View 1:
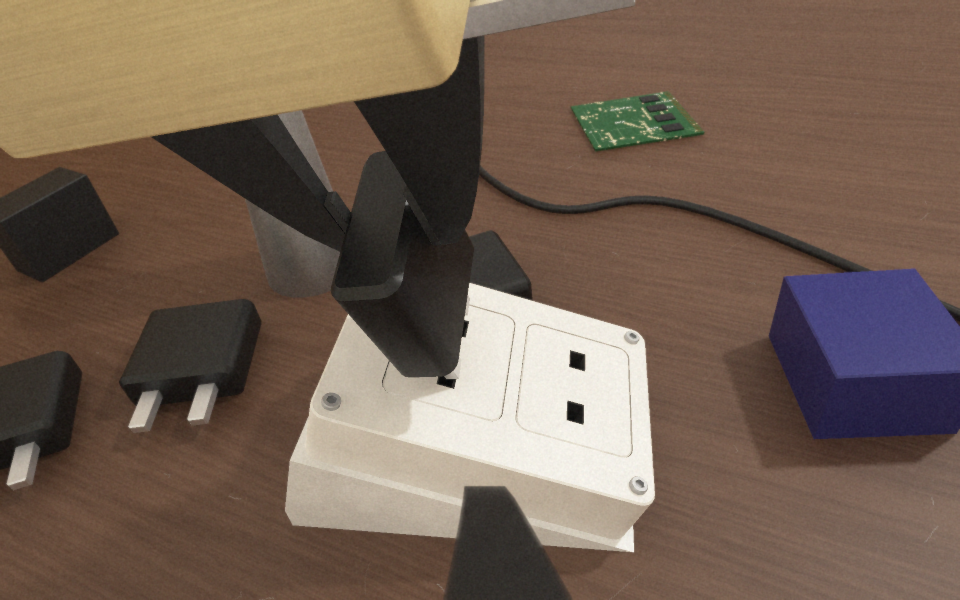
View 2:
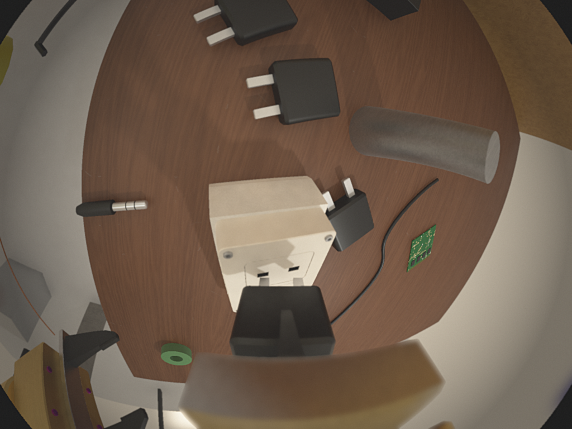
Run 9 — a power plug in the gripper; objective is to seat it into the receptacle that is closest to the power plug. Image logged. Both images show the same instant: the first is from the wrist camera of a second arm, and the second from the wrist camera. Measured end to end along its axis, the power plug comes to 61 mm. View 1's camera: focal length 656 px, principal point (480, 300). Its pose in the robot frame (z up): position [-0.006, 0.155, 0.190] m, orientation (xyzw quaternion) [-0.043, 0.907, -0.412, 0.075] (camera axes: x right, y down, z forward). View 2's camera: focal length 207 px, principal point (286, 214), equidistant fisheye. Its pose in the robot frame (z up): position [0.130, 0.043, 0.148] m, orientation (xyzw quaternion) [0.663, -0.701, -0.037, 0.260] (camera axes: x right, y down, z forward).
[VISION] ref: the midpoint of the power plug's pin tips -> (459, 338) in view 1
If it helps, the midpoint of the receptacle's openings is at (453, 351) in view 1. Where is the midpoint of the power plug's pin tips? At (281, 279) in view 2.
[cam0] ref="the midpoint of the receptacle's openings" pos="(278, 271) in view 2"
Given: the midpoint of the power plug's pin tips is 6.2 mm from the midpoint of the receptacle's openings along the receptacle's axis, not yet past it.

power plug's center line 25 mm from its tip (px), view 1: (431, 295)
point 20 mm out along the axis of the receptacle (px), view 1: (468, 307)
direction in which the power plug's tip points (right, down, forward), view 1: [0.29, 0.53, 0.80]
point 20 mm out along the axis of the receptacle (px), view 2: (287, 297)
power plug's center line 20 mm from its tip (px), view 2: (281, 298)
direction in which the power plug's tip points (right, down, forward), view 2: [-0.03, -0.27, 0.96]
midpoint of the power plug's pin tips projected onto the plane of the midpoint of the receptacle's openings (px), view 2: (278, 272)
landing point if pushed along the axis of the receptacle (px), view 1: (454, 351)
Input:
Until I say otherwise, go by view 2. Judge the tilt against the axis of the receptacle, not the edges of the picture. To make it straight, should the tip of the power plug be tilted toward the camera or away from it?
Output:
The tip should be tilted 32° toward the camera.
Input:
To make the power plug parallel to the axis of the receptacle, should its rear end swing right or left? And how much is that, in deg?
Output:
9 deg right
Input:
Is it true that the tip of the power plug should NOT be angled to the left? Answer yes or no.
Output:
no
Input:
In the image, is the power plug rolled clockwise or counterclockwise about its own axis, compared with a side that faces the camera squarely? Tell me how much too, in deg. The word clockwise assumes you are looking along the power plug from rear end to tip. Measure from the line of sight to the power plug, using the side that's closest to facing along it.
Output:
1 deg clockwise
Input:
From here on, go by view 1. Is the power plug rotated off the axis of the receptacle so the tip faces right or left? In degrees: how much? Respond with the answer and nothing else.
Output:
27 deg right
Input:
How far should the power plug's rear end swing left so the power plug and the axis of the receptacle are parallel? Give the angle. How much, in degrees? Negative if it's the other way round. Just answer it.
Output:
-27
